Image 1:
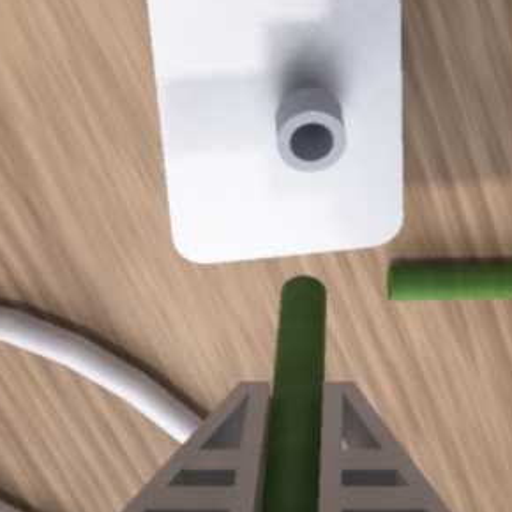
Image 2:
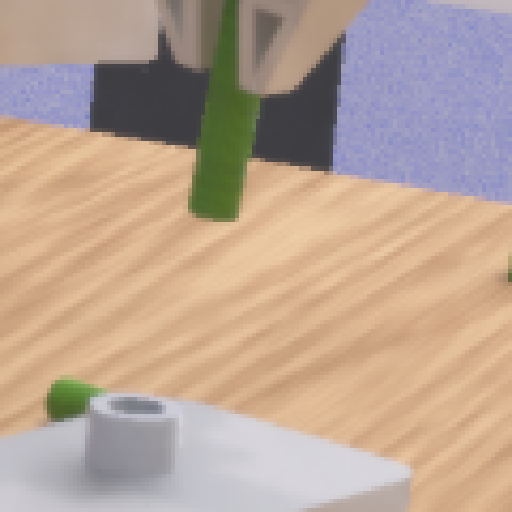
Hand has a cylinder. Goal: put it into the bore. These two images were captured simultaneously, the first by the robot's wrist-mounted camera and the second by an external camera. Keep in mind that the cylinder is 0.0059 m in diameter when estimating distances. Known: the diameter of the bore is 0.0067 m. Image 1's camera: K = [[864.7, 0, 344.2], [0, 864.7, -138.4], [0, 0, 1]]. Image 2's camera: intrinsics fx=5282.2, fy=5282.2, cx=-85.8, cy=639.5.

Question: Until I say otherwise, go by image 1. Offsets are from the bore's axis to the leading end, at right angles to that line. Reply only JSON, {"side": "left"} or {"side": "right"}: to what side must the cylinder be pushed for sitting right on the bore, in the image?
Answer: {"side": "right"}
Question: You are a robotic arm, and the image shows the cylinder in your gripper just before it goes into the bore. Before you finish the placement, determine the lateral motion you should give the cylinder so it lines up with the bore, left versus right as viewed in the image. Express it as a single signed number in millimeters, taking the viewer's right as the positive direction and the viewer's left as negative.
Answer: +3 mm
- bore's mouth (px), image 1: [311, 142]
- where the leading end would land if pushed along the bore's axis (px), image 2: [194, 401]
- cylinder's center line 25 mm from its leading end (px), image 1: [292, 485]
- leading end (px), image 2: [212, 212]
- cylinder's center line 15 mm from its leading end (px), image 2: [236, 84]
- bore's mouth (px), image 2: [136, 406]
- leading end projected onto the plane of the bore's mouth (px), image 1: [295, 184]
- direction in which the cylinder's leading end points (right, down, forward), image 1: [0.00, -0.30, 0.96]
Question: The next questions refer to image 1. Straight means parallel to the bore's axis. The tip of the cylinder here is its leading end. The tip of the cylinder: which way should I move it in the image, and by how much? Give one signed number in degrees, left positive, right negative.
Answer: 6°
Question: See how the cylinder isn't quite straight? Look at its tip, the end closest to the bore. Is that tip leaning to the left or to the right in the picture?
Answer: Right
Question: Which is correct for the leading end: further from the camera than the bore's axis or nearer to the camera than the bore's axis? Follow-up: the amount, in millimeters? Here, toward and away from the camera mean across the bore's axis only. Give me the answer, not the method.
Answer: further, 7 mm
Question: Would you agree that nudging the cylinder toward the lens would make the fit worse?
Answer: No
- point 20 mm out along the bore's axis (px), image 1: [321, 235]
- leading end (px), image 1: [303, 293]
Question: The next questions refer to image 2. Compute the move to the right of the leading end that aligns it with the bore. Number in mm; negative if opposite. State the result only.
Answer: -6
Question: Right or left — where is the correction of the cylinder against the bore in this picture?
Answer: Left
